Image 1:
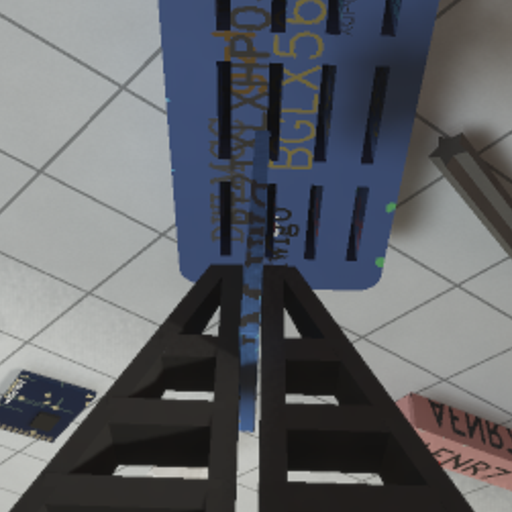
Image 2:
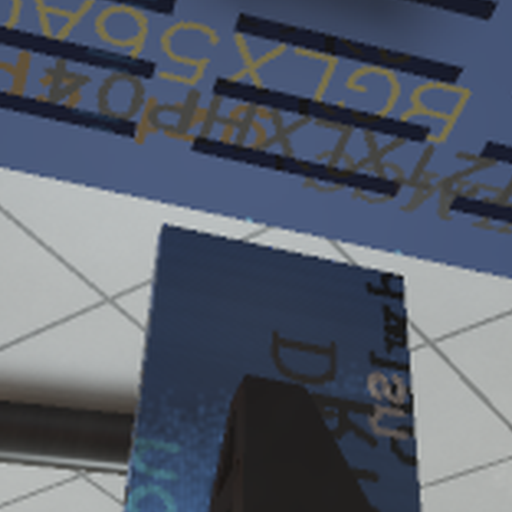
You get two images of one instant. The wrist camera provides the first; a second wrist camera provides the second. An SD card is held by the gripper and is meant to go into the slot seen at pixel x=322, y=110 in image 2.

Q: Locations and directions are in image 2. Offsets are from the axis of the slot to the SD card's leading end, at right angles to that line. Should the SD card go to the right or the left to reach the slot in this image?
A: The right
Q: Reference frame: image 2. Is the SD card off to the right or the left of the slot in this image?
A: The left
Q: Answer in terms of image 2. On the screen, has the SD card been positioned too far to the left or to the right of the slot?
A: It has been positioned too far to the left.
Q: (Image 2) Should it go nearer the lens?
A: Yes
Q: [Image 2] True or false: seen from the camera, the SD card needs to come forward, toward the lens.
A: True
